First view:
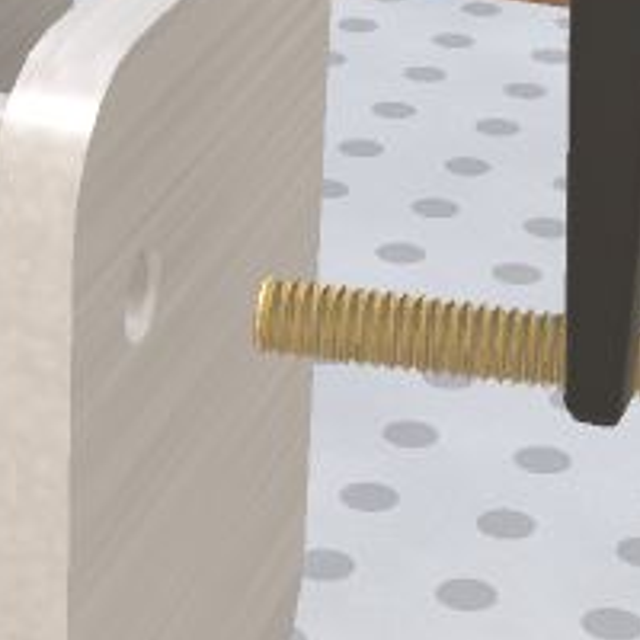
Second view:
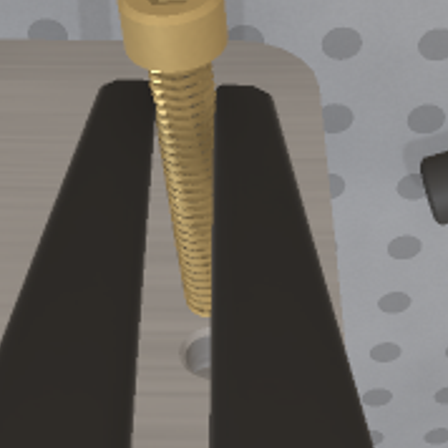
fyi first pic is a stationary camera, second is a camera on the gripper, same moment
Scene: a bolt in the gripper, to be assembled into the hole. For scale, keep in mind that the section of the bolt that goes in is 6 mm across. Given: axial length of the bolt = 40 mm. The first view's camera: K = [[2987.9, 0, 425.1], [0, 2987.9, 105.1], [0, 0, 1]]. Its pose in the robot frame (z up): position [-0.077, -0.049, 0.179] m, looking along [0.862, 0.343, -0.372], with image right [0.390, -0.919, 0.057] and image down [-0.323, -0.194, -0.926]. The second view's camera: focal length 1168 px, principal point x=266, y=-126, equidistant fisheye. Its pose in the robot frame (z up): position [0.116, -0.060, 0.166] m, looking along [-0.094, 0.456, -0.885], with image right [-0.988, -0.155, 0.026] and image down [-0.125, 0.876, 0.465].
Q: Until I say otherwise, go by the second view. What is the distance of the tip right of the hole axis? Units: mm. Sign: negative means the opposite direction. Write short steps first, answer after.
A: Tip at x=212, y=298, hole at x=213, y=352
Gap along the axis ≈ 9.5 mm
Pushed straight in, it lands at x=214, y=352
Its miss has a component of 1.3 px right
Scale that way ≈ 8.89 px/mm
Offset = 1.3 / 8.89 = 0.1 mm
So: 0.1
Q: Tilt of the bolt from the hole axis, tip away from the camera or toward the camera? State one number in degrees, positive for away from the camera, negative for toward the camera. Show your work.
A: Tip at x=212, y=298
30 mm back along its center line: x=182, y=82
If it were straight, that would be at x=206, y=80
The difference has a component of 0.7 px toward the camera
At about 6.7 px/mm, that's 0.7 / 6.7 = 0.1 mm
Its tail end leans asin(0.1 / 30) = 0° that way
So: 0
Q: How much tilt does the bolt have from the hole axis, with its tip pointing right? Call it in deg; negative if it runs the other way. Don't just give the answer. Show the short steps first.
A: Tip at x=212, y=298
30 mm back along its center line: x=182, y=82
If it were straight, that would be at x=206, y=80
The difference has a component of 24.8 px left
At about 10.95 px/mm, that's 24.8 / 10.95 = 2.3 mm
Its tail end leans asin(2.3 / 30) = 4° that way, so its tip points right
So: 4
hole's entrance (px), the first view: x=142, y=293
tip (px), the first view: x=262, y=314
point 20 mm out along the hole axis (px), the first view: x=399, y=336
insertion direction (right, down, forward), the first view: [-0.97, -0.15, 0.21]
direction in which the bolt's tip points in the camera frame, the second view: [0.07, 0.88, 0.47]
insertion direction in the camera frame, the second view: [-0.01, 0.89, 0.47]
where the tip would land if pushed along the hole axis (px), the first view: x=141, y=293
